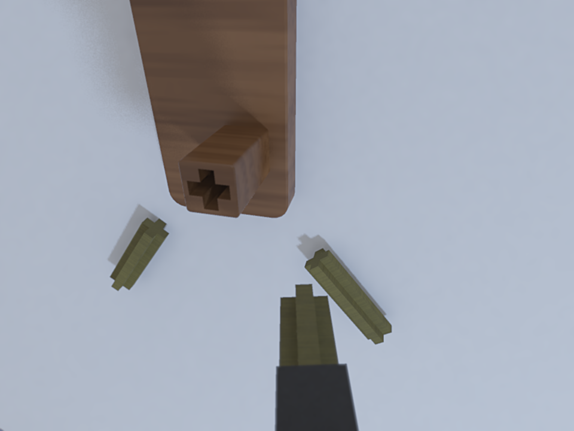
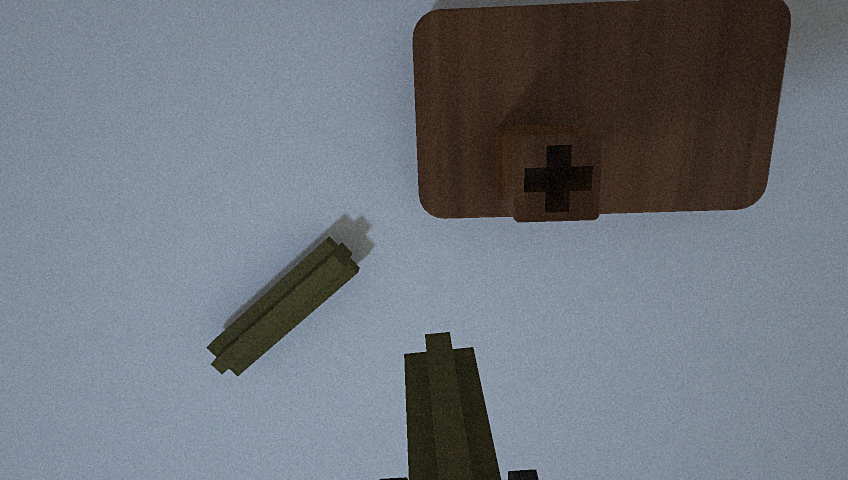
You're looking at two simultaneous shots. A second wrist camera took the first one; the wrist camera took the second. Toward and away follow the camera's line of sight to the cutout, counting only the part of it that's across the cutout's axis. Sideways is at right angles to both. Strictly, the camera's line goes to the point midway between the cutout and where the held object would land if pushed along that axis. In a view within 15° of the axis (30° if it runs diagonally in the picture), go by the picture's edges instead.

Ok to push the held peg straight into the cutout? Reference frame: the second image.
No. Swing the held peg's tail end 15 degrees closer to the camera, pivoting on its leading end. Turn it 2 degrees clockwise, as seen from its tail end. Shift the held peg 35 mm right and 23 mm closer to the camera. Then slide it straight in.

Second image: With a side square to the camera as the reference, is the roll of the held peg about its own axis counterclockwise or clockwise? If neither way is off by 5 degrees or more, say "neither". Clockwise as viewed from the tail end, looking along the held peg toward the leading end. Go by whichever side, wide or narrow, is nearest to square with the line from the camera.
neither
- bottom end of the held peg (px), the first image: (304, 302)
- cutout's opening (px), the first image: (208, 190)
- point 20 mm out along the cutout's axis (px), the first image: (176, 225)
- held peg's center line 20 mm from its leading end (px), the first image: (308, 359)
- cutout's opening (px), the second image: (558, 179)
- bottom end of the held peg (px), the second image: (439, 359)
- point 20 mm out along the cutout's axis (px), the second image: (585, 197)
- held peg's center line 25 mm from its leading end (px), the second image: (453, 470)
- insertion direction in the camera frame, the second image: [0.02, -0.27, 0.96]
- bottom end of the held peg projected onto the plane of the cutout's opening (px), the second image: (439, 328)
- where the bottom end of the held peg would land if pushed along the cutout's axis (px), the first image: (312, 271)

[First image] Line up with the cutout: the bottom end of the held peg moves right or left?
left

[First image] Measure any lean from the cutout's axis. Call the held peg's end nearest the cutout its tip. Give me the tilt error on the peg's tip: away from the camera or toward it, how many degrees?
Away from the camera, 10°

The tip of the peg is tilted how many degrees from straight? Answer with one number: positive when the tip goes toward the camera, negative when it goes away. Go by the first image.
-10°
